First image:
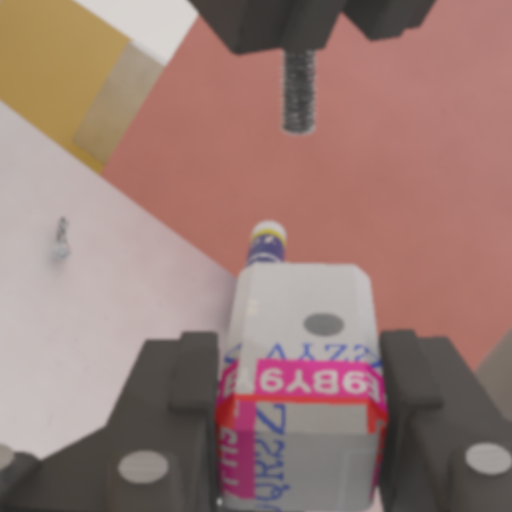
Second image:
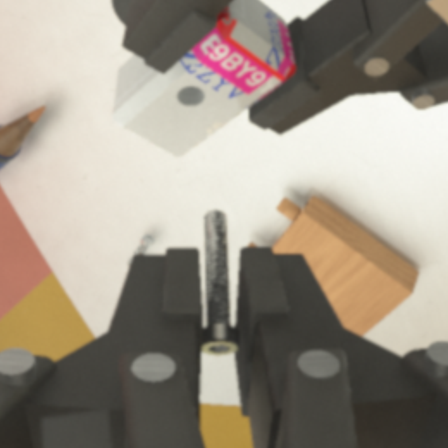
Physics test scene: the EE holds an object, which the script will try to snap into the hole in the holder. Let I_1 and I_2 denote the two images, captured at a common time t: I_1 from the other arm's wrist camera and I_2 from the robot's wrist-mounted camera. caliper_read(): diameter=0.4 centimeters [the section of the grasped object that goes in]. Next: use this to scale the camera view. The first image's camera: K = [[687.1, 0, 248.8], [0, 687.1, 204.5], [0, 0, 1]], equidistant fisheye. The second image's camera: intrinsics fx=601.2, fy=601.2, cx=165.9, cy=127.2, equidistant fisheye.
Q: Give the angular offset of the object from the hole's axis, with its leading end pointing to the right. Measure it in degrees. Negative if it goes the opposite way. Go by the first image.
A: 0

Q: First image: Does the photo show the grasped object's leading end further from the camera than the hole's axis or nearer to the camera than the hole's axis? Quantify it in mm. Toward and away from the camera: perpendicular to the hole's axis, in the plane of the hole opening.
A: nearer, 1.5 mm

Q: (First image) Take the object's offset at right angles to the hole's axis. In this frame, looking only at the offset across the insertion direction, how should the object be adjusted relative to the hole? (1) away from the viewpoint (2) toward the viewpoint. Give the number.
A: 1

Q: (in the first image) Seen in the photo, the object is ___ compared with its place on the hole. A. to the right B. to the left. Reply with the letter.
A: B

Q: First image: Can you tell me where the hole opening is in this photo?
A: [323, 324]

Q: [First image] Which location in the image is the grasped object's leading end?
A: [297, 129]

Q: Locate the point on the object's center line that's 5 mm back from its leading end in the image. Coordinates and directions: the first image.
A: [298, 87]

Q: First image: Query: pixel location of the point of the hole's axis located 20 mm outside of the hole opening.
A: [331, 184]

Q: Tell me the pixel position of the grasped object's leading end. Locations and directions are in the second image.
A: [215, 215]

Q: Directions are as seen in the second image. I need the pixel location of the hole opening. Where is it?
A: [190, 96]

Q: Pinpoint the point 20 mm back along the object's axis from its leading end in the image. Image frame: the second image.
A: [218, 323]

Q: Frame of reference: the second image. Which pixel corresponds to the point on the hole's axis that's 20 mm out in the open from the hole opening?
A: [191, 176]

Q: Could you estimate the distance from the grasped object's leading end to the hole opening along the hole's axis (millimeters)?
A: 27.2 mm

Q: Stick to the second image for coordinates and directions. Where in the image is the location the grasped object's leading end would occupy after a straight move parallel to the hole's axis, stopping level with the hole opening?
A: [210, 102]

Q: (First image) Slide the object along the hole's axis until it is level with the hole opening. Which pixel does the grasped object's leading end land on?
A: [292, 329]
